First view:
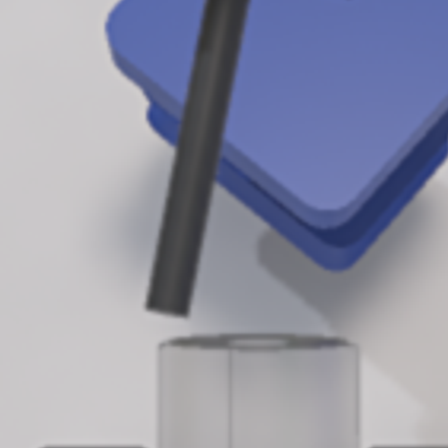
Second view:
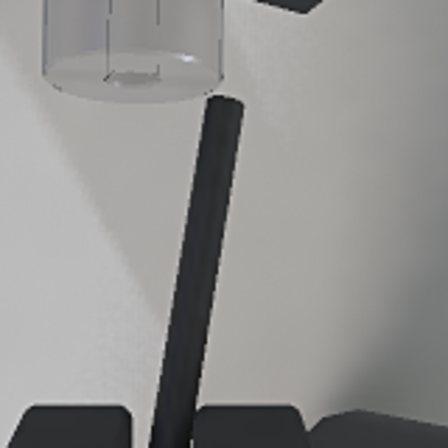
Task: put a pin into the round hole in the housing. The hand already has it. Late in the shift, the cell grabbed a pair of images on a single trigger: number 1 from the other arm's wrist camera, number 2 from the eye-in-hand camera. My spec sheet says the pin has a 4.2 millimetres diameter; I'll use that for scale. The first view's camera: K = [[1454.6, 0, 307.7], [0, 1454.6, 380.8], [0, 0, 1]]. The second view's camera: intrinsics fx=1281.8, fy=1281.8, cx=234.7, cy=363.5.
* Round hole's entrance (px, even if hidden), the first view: [259, 342]
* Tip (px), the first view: [166, 313]
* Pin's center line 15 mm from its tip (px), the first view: [197, 155]
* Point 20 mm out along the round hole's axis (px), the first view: [259, 135]
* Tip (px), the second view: [225, 103]
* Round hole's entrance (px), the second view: [133, 80]
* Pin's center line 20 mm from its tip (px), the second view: [196, 282]
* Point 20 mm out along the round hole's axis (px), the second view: [130, 266]
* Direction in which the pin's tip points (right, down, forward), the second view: [0.15, -0.97, 0.18]
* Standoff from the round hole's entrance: 2.2 mm
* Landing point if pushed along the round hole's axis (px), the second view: [225, 83]
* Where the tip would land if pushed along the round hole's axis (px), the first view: [166, 337]
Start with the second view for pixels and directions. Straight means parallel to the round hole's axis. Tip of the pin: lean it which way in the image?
Left
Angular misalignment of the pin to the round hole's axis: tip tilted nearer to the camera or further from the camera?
Further
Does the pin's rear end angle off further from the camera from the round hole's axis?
No
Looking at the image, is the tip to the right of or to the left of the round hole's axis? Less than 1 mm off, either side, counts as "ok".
Right
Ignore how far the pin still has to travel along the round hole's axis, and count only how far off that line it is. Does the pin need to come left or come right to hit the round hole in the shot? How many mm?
Left, 9.9 mm
